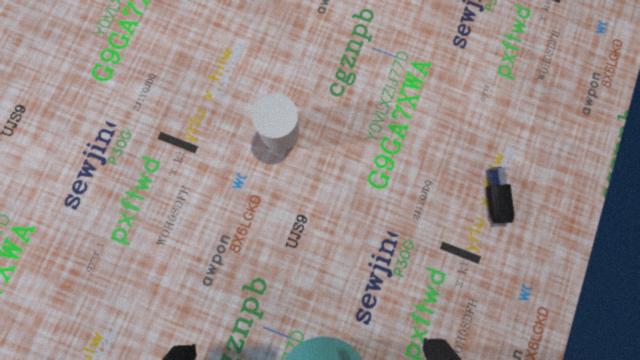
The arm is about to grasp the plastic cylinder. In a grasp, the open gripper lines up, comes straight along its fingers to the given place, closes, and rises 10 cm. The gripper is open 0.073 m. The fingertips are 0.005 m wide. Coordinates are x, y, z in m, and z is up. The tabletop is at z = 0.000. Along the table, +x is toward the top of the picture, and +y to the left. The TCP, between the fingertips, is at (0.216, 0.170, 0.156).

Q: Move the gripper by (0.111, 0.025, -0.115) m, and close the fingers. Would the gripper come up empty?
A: No
